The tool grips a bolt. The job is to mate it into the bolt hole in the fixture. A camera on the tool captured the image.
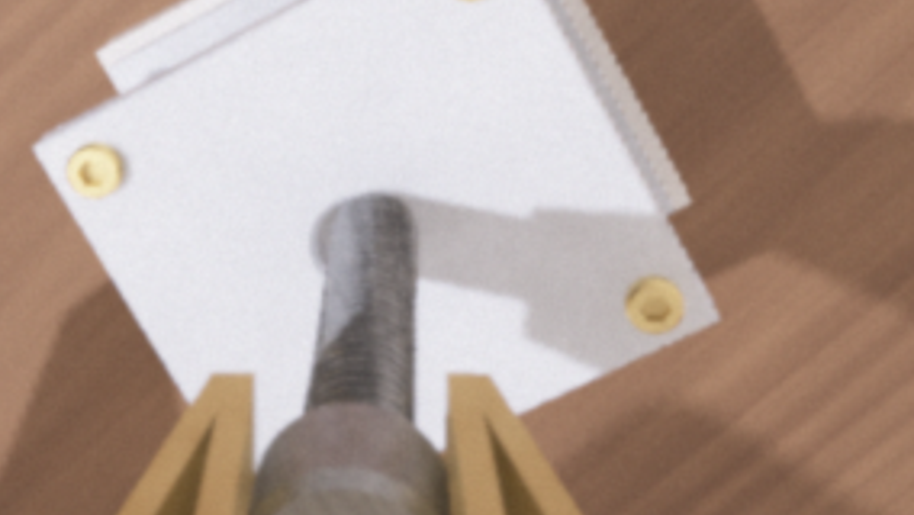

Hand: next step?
Tilt the bolt's rear end 2° toward the viewer, pivoting on its tip. Shift the bolt 1.2 mm to the left and 2.4 mm away from the viewer. Then guide it straight in.
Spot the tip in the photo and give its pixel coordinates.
[375, 229]
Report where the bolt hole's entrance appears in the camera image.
[361, 245]
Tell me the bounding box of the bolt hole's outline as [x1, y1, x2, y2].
[315, 201, 407, 289]
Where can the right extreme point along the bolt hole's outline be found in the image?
[407, 254]
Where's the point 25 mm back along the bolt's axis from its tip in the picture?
[365, 340]
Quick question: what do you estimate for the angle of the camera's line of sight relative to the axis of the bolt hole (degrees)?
23°
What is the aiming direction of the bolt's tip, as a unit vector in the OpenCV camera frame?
[0.05, -0.23, 0.97]
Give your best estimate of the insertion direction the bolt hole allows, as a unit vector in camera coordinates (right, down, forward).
[0.08, -0.19, 0.98]
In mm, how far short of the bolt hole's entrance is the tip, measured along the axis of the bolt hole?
0.4 mm
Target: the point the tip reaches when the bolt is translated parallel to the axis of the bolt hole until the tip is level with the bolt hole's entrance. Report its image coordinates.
[375, 228]
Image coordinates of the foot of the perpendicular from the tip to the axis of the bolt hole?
[361, 247]
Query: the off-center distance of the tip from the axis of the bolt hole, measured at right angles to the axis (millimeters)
2.7 mm
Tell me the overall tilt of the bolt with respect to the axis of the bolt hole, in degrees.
3°
